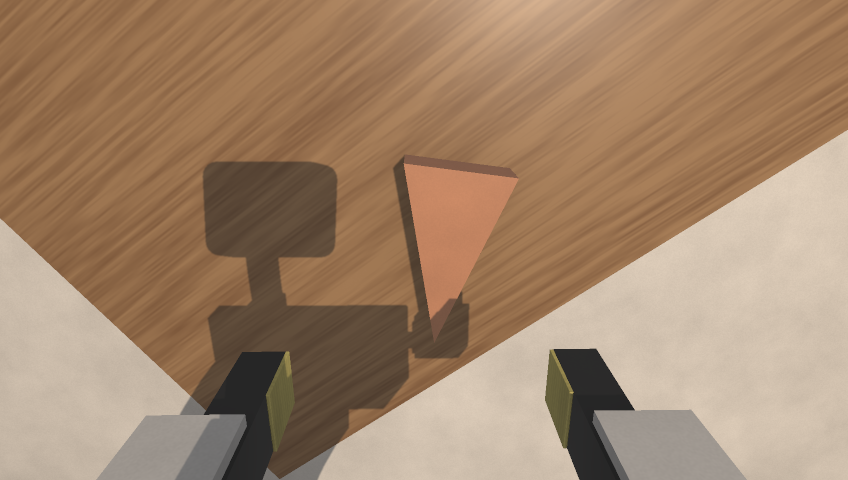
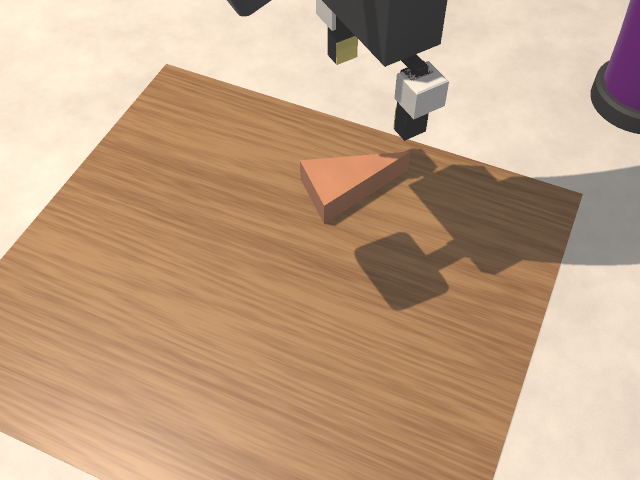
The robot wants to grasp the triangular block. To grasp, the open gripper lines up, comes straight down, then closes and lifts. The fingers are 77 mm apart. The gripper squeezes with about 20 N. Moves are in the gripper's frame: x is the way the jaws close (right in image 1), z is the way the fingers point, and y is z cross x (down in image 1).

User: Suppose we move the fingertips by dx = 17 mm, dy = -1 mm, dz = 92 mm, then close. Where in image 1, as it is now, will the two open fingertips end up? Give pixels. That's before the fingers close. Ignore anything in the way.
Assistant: [373, 258] and [534, 257]

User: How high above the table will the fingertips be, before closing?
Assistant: 29 mm

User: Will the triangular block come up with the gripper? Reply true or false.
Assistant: false
